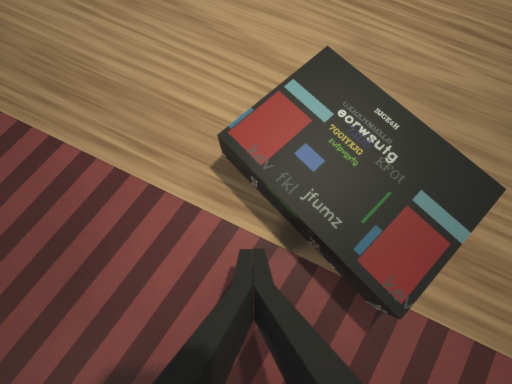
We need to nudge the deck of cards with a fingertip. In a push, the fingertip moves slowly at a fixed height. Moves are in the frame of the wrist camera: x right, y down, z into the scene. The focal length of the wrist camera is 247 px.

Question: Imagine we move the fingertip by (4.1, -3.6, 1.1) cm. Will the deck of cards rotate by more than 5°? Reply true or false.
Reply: false

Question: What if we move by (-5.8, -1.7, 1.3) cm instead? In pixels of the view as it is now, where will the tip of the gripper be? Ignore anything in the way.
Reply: (125, 217)

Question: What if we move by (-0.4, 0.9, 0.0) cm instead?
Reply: (242, 286)

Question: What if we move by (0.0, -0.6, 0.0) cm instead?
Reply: (252, 249)
